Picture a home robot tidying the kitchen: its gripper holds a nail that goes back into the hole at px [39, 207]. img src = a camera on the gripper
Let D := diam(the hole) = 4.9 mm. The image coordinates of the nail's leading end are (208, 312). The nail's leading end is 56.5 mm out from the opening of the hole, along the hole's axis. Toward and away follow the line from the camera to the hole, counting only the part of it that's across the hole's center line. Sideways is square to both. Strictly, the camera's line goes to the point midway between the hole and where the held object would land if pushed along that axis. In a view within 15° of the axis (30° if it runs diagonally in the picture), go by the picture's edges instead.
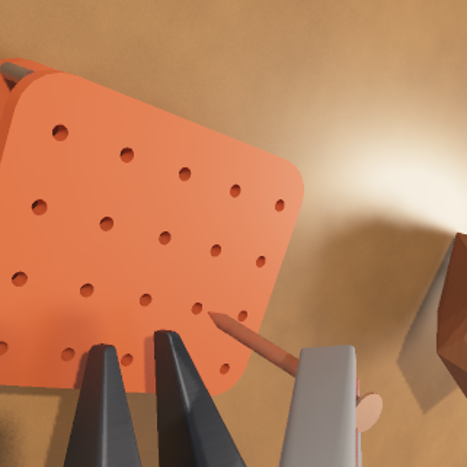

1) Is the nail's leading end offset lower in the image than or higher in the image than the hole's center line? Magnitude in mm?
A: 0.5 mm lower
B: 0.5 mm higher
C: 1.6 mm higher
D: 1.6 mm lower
D
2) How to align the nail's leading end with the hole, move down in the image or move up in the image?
up
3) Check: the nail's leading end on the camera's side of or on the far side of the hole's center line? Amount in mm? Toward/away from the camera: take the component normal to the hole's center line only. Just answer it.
far side, 27.9 mm
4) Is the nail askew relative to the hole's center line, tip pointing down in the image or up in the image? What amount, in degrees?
up, 1°
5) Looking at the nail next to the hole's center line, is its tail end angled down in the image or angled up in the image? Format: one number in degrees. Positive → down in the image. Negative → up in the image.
1
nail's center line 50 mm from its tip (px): (324, 385)
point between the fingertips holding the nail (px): (330, 372)
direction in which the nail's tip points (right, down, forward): [-0.69, -0.40, 0.60]
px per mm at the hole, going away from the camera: 3.2
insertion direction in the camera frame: [-0.70, -0.38, 0.60]
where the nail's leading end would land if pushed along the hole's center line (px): (107, 253)
